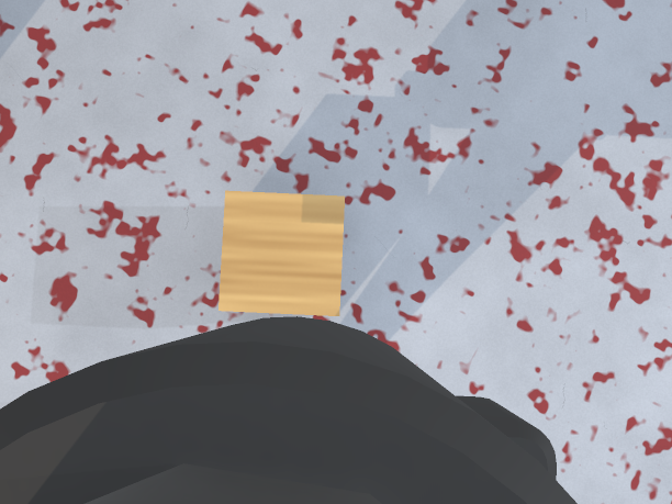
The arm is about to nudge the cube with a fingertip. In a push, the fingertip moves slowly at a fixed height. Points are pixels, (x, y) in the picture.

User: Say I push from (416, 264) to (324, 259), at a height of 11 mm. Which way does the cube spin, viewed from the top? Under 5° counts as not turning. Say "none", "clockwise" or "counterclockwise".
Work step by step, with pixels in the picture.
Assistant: In the picture, it goes mostly left.
The center of mass is at (285, 256).
The push's line passes through the center of mass.
Pushing left, through the center of mass, slides it with almost no turn.
Answer: none
